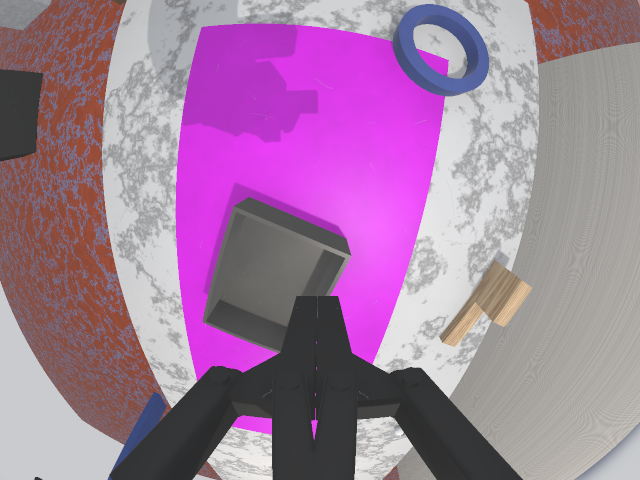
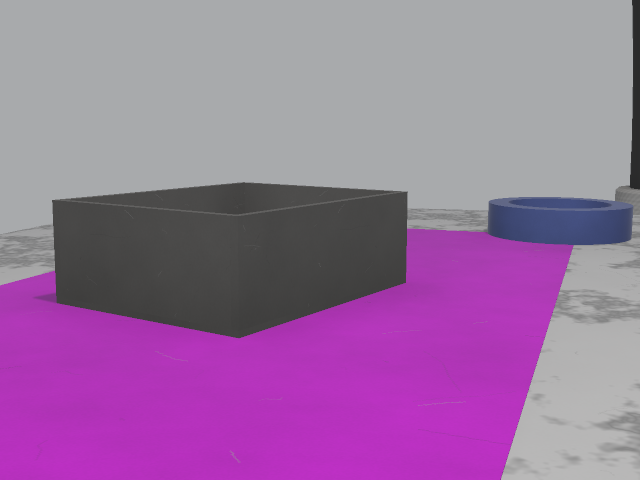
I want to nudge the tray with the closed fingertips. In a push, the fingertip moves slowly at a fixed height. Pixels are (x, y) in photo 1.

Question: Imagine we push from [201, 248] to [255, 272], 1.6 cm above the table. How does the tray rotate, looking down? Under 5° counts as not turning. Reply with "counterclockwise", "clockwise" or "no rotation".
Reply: no rotation
